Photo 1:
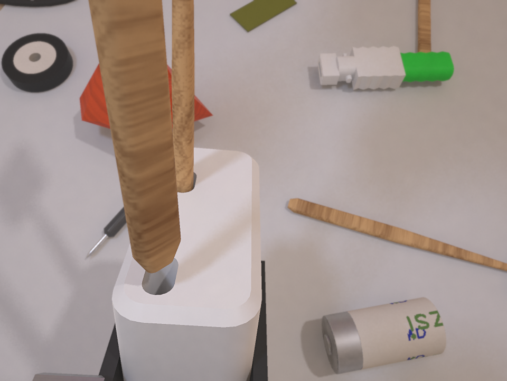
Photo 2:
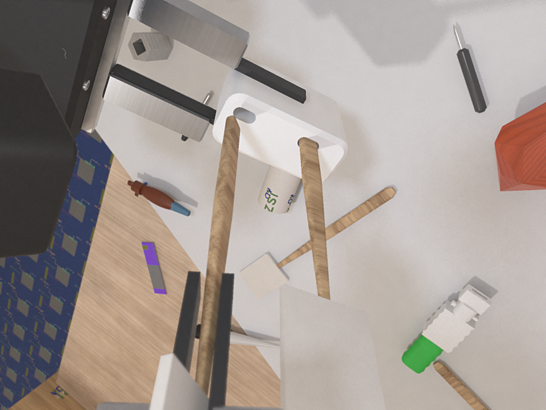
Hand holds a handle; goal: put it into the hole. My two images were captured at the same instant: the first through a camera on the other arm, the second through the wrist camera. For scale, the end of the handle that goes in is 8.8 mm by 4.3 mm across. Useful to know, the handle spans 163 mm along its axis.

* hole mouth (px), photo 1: (160, 273)
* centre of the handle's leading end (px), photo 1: (159, 263)
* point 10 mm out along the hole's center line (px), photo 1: (158, 233)
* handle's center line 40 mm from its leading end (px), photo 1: (128, 18)
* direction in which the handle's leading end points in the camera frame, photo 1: [-0.04, 0.82, 0.57]
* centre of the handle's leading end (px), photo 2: (233, 120)
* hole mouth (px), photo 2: (244, 115)
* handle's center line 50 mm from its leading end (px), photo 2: (225, 188)
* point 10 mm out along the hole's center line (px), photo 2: (243, 127)
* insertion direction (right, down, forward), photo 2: [0.00, -0.64, 0.77]
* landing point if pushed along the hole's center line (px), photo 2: (234, 112)
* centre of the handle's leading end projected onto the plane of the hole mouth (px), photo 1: (160, 291)
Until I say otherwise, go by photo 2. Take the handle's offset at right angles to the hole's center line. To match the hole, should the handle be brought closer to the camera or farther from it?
Farther
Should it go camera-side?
No.
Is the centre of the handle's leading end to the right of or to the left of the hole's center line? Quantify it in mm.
left, 4.3 mm
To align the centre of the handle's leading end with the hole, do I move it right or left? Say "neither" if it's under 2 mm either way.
right
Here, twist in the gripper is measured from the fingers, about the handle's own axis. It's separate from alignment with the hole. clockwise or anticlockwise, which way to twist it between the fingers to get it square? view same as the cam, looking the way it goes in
clockwise
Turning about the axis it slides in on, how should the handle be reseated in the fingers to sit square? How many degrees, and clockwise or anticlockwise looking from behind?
24.0 degrees clockwise
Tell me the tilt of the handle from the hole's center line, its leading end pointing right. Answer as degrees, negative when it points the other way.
-0.6
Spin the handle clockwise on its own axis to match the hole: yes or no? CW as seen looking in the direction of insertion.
no
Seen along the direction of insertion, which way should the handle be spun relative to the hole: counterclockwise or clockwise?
It should be spun counterclockwise.
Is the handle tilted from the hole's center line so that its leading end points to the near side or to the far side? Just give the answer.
far side
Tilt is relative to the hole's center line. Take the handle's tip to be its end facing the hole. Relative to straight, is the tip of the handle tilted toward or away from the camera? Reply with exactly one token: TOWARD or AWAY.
AWAY
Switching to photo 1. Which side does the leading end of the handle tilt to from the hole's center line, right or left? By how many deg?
right, 3.0°
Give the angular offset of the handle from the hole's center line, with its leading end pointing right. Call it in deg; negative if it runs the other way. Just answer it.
3.0
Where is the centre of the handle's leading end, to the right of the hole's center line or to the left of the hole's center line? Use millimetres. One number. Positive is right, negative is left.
-0.2
